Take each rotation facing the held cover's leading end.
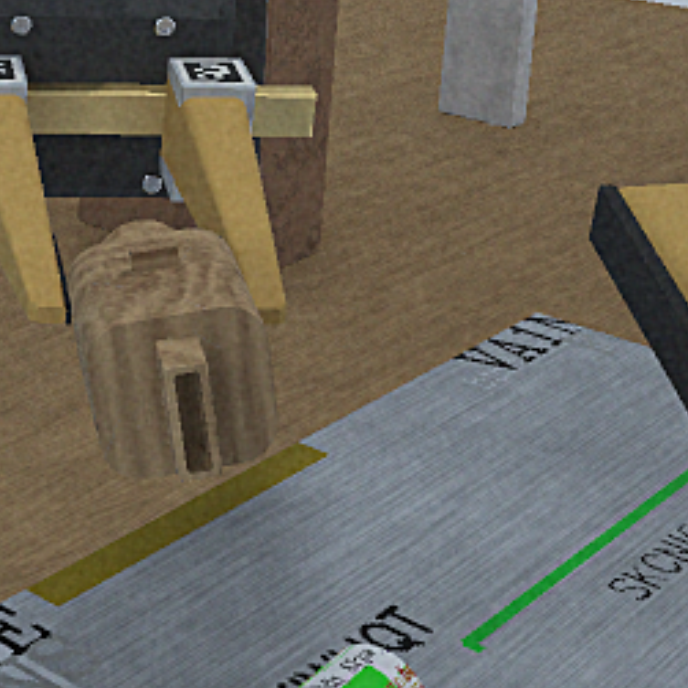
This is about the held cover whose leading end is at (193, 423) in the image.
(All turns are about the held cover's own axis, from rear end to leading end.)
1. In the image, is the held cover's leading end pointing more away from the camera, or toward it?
toward
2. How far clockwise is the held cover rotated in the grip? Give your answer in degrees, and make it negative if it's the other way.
-12
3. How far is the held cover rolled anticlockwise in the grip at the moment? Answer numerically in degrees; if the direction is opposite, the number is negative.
12
